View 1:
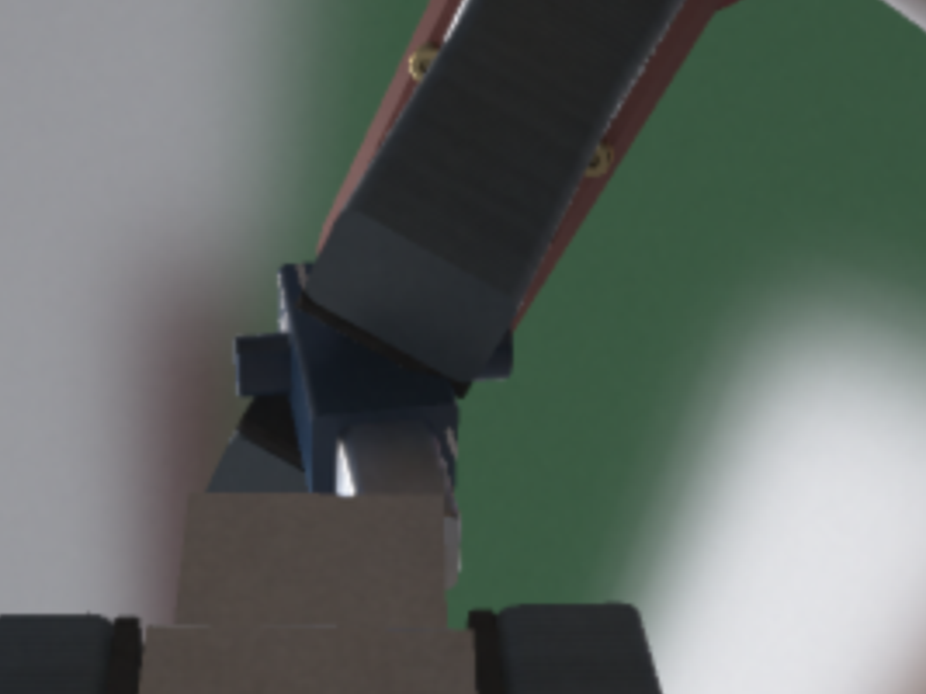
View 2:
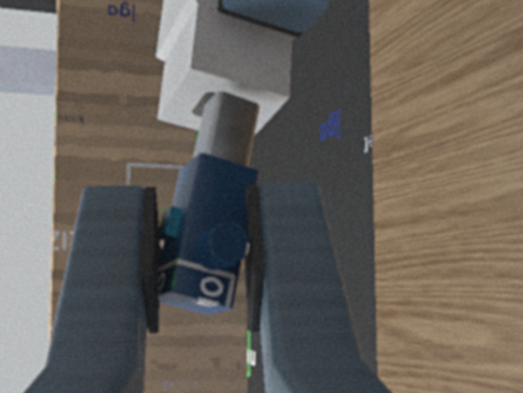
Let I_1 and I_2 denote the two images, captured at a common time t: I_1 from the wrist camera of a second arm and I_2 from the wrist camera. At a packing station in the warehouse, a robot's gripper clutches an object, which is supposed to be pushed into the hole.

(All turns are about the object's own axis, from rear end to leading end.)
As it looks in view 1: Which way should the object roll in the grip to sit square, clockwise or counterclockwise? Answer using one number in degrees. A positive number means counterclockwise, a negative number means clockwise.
-20
